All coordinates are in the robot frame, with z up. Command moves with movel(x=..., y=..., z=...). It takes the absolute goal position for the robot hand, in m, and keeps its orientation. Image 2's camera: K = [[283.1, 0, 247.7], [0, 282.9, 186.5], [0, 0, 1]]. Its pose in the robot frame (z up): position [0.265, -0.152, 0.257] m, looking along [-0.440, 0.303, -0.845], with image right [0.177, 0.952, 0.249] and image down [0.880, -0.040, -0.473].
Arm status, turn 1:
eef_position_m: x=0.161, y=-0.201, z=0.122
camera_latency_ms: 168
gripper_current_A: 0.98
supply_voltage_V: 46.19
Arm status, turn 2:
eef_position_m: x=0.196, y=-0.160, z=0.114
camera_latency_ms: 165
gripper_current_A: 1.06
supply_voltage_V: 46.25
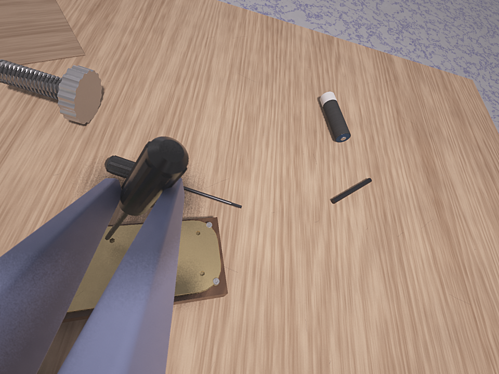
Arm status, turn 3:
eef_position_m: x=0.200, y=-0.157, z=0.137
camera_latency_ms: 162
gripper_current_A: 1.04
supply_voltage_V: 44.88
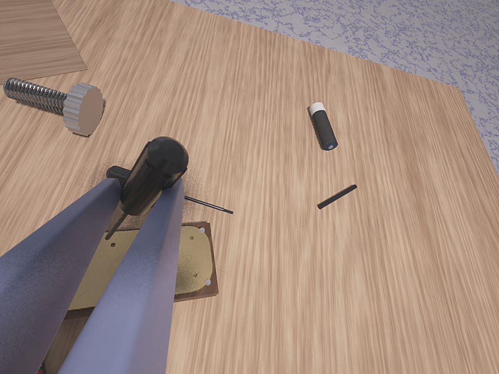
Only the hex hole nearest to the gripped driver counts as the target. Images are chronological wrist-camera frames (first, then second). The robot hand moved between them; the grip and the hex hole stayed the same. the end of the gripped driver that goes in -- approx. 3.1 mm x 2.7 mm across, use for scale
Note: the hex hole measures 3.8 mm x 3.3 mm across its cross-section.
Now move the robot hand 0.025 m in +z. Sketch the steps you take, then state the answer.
Now at x=0.200, y=-0.157, z=0.137
Move by x=0.000, y=0.000, z=0.025
x: 0.200 + 0.000 = 0.200
y: -0.157 + 0.000 = -0.157
z: 0.137 + 0.025 = 0.162
Answer: movel(x=0.200, y=-0.157, z=0.162)
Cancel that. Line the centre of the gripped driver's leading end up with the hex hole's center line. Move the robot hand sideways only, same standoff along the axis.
movel(x=0.194, y=-0.158, z=0.137)
